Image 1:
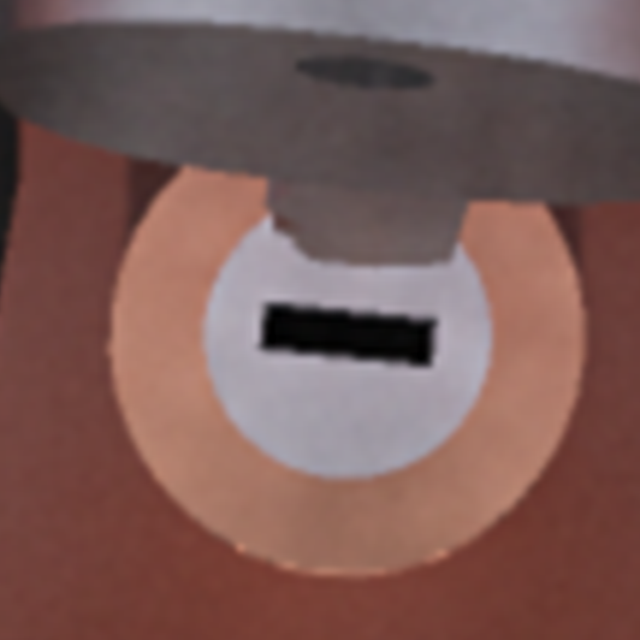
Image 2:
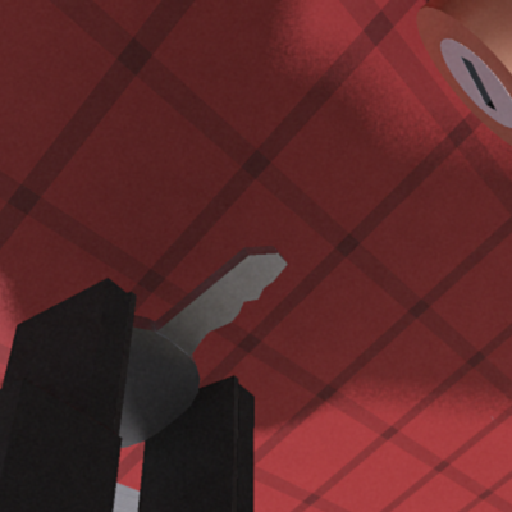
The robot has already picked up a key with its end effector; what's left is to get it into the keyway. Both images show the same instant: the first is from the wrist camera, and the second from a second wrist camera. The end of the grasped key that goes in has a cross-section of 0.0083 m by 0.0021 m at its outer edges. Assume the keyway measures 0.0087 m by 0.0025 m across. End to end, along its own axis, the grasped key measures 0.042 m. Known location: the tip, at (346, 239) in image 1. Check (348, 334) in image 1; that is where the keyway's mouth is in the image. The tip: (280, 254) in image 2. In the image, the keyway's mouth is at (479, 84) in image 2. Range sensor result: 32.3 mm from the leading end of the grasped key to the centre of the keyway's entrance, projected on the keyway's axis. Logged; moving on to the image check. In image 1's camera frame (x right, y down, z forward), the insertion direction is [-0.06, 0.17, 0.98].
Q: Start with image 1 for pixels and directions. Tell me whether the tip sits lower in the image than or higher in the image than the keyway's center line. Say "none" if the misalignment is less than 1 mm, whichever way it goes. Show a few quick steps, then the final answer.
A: Tip at (346, 239), keyway at (348, 334)
Gap along the axis ≈ 32.3 mm
Pushed straight in, it lands at (357, 323)
Its miss has a component of 11.0 px toward the top of the picture
Scale that way ≈ 19.93 px/mm
Offset = 11.0 / 19.93 = 0.6 mm
Final answer: none

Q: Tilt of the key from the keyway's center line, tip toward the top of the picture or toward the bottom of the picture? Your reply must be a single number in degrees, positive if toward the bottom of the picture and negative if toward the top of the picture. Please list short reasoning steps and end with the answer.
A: Tip at (346, 239)
30 mm back along its center line: (364, 78)
If it were straight, that would be at (330, 112)
The difference has a component of 34.4 px toward the top of the picture
At about 31.81 px/mm, that's 34.4 / 31.81 = 1.1 mm
Its back end leans asin(1.1 / 30) = 2° that way, so its tip points toward the bottom of the picture
Final answer: 2
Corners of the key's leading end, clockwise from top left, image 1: (318, 210), (380, 217), (374, 268), (312, 261)
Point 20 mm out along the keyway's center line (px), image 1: (341, 288)
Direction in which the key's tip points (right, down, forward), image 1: [-0.09, 0.21, 0.97]
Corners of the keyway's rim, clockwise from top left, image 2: (460, 55), (471, 61), (497, 111), (486, 104)
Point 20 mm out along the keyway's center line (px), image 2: (353, 195)
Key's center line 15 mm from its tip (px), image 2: (198, 321)
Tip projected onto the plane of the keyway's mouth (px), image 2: (475, 80)
